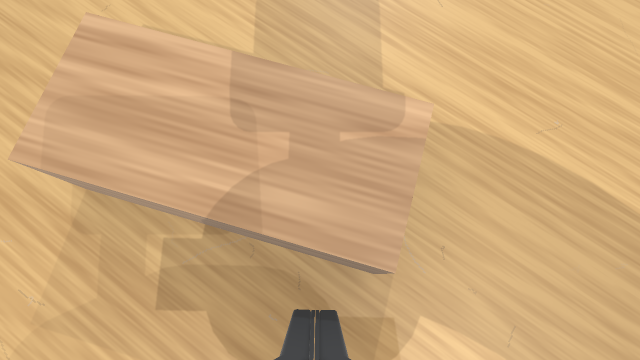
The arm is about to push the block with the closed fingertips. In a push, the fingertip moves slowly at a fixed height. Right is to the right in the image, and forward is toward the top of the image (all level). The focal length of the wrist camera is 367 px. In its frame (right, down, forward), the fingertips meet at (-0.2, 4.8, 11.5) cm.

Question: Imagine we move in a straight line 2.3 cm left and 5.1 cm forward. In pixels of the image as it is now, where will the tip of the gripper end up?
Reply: (249, 173)

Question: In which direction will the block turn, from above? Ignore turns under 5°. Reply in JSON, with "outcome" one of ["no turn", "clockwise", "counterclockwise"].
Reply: {"outcome": "counterclockwise"}
